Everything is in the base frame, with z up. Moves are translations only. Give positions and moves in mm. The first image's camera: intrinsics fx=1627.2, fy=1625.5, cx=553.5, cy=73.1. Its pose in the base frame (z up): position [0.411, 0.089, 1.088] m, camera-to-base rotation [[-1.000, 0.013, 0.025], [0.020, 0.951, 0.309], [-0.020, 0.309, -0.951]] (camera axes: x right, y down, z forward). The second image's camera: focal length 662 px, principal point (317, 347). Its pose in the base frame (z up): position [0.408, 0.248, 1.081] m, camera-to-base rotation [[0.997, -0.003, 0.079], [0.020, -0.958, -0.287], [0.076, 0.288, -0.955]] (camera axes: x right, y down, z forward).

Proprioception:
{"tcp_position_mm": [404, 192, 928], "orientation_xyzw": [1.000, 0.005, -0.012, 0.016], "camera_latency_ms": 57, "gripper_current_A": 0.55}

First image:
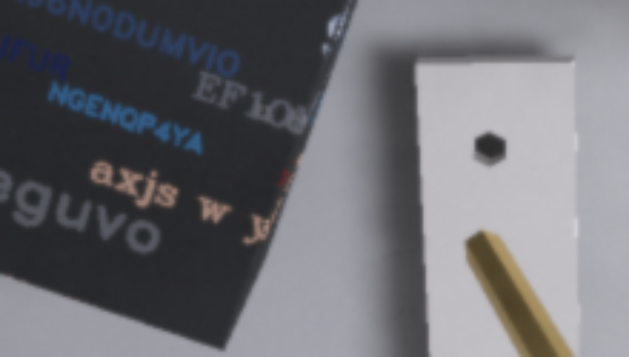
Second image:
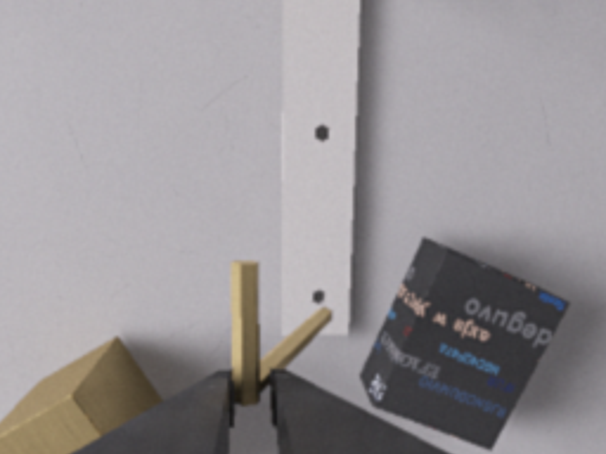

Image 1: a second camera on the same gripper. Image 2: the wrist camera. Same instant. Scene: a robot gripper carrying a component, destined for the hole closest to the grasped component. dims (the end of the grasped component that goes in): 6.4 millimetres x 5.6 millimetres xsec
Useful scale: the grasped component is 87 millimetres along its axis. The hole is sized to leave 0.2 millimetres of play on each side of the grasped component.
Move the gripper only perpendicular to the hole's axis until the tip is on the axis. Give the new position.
[405, 190, 928]
